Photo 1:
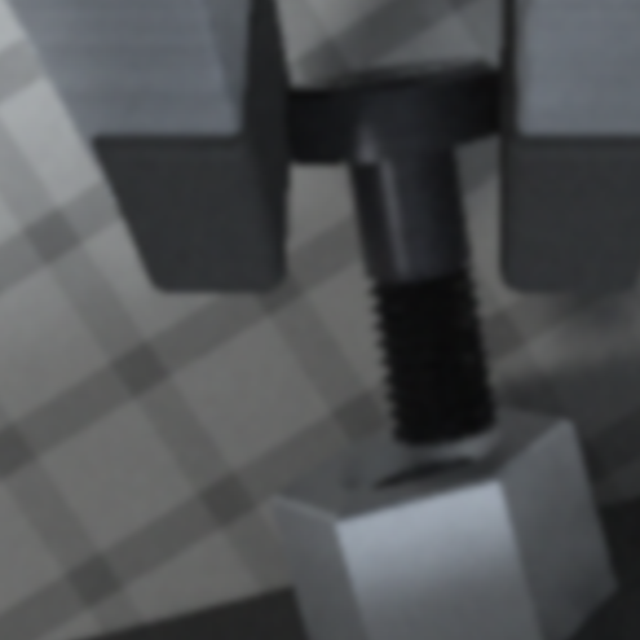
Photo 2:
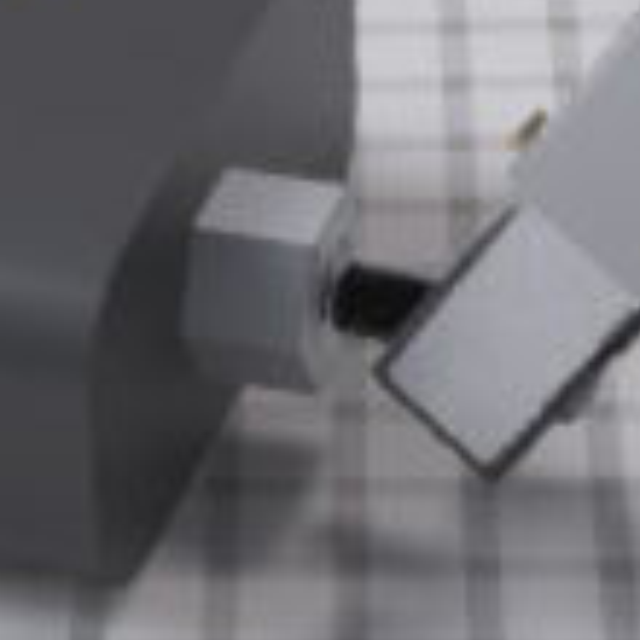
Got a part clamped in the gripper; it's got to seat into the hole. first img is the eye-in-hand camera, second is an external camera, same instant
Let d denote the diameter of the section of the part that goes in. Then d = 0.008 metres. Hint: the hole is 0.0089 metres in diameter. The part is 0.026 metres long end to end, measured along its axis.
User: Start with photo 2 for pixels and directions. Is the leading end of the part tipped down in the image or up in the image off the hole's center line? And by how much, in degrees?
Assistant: 3 degrees up
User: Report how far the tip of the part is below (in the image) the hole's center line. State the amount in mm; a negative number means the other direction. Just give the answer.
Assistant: 0
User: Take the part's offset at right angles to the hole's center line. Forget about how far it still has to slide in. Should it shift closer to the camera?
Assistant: No
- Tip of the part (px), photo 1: (445, 431)
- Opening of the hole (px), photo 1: (418, 456)
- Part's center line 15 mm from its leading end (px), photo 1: (412, 227)
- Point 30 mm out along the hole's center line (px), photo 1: (307, 57)
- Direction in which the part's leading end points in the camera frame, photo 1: [0.15, 0.98, 0.12]
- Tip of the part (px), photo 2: (344, 296)
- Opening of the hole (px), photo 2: (336, 292)
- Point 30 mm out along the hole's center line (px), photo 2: (624, 340)
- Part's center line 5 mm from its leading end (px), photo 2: (390, 306)
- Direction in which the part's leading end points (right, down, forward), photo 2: [-0.83, -0.16, 0.53]
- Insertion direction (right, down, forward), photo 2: [-0.88, -0.11, 0.45]
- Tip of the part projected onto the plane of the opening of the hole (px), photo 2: (328, 294)
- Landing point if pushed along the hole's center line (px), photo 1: (452, 453)
